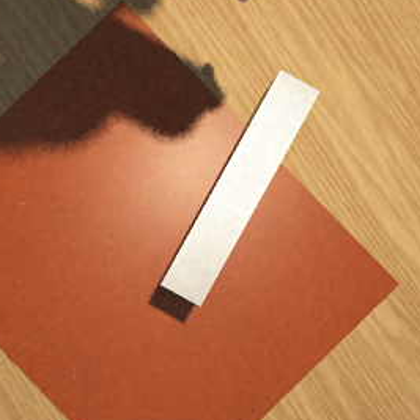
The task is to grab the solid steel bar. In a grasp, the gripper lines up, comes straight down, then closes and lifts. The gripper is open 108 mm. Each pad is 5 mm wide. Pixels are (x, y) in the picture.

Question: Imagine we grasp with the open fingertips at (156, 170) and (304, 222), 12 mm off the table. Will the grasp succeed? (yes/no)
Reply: yes
